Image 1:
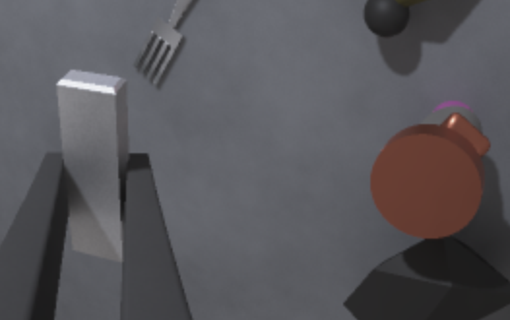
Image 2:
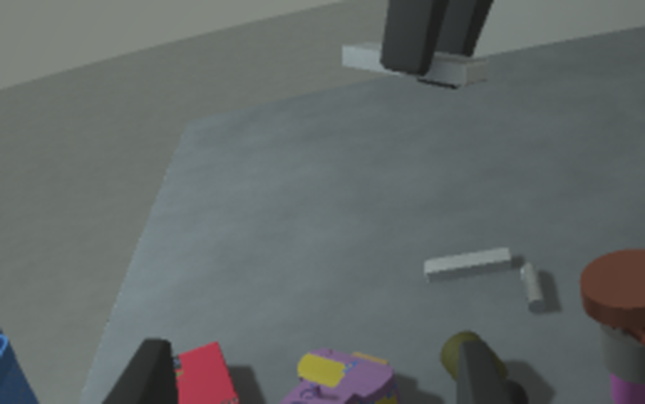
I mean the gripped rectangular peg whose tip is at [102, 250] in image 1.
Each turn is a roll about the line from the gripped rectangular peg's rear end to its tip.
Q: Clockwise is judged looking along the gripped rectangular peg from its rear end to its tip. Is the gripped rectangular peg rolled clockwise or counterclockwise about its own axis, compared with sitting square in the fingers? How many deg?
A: clockwise, 19.7°
